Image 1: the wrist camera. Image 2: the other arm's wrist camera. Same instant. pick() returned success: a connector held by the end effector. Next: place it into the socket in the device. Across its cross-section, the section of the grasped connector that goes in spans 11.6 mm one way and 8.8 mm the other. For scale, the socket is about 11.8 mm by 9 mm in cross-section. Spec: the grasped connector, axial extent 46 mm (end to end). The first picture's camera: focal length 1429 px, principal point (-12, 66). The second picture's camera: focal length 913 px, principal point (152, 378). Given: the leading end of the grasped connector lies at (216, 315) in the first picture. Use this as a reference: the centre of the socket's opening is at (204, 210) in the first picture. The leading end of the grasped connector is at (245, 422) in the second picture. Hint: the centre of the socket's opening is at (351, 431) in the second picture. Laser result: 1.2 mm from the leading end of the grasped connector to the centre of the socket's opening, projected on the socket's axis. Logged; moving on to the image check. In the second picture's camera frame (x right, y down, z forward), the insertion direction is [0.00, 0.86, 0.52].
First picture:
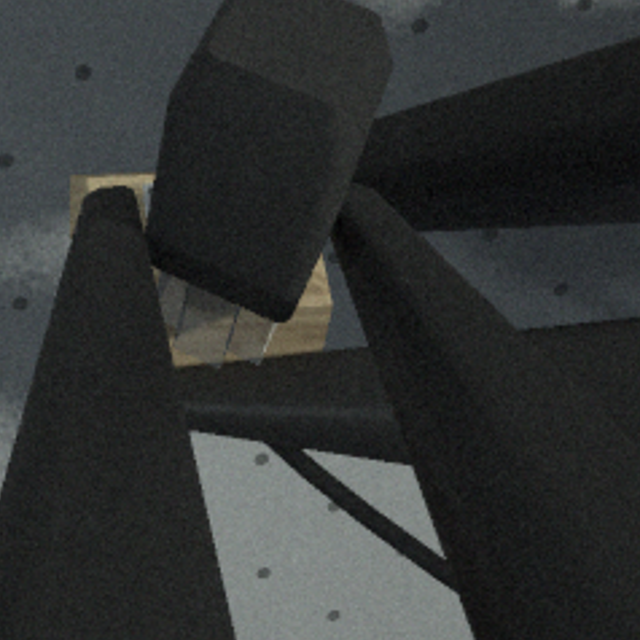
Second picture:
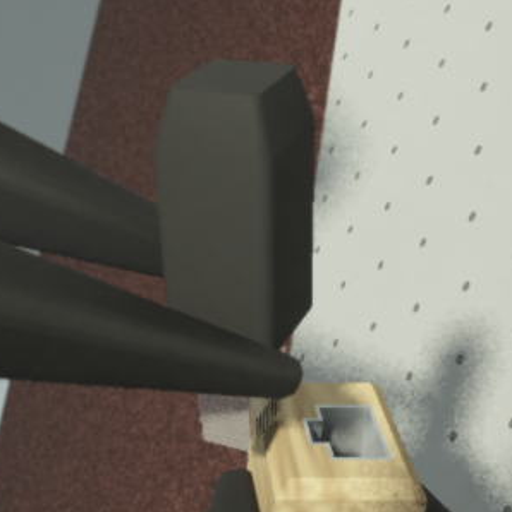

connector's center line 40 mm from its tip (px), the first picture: (283, 77)
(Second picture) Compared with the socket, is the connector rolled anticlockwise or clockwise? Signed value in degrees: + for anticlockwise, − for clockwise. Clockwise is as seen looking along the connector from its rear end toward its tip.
-29
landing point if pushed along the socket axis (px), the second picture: (244, 429)
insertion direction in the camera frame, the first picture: [0.05, 0.67, 0.74]
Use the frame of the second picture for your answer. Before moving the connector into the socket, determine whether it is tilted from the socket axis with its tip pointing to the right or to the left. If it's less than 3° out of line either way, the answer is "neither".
right
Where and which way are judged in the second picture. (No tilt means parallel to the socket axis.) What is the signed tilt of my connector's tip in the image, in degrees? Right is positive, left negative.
4°
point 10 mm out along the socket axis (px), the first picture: (210, 152)
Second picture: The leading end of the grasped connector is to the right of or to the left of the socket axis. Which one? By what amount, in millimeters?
left, 14 mm
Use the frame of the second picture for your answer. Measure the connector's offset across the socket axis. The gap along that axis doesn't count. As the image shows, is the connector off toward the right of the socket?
No
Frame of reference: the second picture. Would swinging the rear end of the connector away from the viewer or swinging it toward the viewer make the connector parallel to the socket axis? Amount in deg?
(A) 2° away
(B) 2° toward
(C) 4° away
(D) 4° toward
C
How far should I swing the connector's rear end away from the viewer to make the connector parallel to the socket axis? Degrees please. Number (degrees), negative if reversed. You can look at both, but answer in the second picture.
4
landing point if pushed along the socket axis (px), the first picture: (215, 322)
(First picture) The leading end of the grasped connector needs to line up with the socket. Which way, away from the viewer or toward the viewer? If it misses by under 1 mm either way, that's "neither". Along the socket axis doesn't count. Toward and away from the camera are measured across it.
away
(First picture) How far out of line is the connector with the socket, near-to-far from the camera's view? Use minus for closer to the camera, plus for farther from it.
-14 mm
